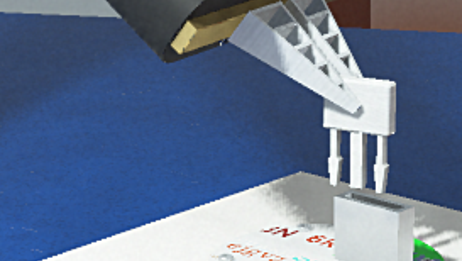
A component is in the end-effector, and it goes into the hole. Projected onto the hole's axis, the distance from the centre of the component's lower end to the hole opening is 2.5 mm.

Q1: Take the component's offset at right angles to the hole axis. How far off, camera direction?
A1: 10.6 mm too far from the camera.

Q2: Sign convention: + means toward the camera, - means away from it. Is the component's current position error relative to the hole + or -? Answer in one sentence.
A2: The error is -.

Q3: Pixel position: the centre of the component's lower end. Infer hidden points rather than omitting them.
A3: (357, 187)

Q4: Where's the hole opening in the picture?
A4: (374, 201)

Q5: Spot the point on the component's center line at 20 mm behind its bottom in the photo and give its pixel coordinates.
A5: (358, 141)

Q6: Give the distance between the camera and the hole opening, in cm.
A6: 59.5 cm

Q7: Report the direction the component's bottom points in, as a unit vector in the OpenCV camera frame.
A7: [0.02, 0.94, 0.35]

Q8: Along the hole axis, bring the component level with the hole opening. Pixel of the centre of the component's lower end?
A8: (357, 193)
